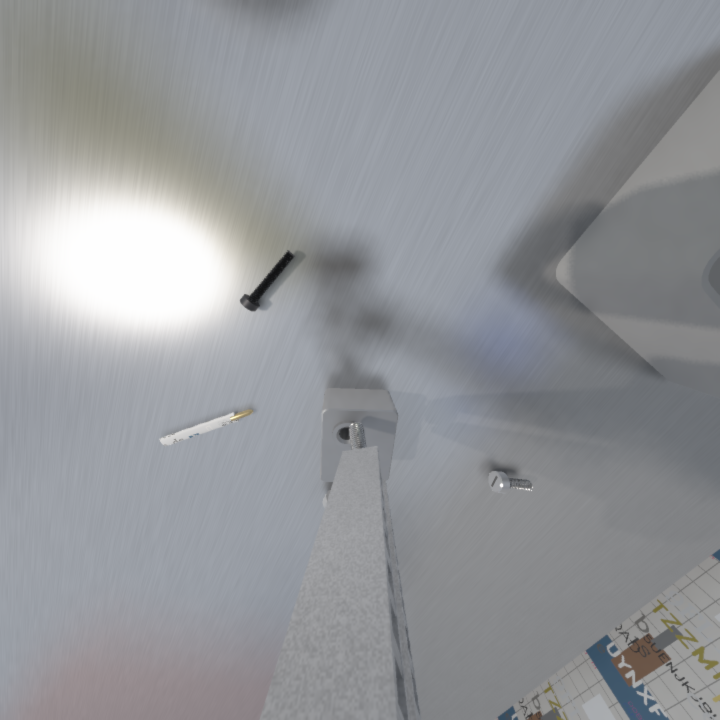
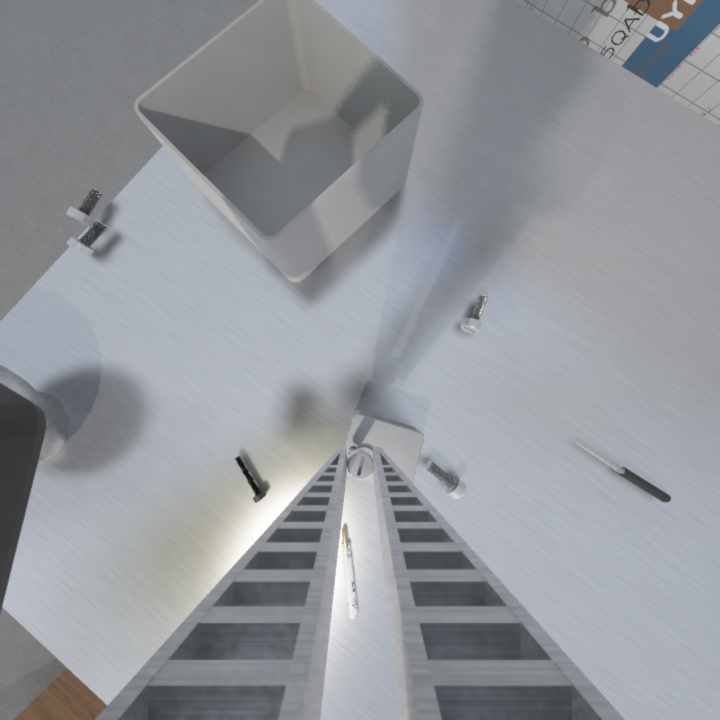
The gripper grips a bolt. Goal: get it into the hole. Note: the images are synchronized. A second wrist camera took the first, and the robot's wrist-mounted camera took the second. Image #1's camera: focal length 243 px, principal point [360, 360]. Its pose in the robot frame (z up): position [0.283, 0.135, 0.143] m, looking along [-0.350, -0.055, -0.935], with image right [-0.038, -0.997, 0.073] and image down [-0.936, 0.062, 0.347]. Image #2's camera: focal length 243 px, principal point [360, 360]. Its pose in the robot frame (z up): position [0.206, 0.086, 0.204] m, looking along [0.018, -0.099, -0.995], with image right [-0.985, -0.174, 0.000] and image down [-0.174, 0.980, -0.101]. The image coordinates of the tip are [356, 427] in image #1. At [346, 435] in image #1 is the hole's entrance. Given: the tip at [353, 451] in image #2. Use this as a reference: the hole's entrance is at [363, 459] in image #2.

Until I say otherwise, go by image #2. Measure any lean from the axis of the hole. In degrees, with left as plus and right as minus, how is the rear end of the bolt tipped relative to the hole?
-9.6°
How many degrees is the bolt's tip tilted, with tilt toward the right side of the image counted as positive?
-9.6°
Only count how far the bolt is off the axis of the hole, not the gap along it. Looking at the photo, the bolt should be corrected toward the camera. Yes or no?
No
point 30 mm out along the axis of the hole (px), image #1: [348, 477]
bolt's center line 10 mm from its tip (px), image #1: [358, 441]
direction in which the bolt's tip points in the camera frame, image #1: [-0.10, -0.49, 0.86]
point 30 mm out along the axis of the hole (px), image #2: [364, 475]
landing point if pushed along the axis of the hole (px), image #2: [353, 449]
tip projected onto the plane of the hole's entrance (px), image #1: [355, 422]
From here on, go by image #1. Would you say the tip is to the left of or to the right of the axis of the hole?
right
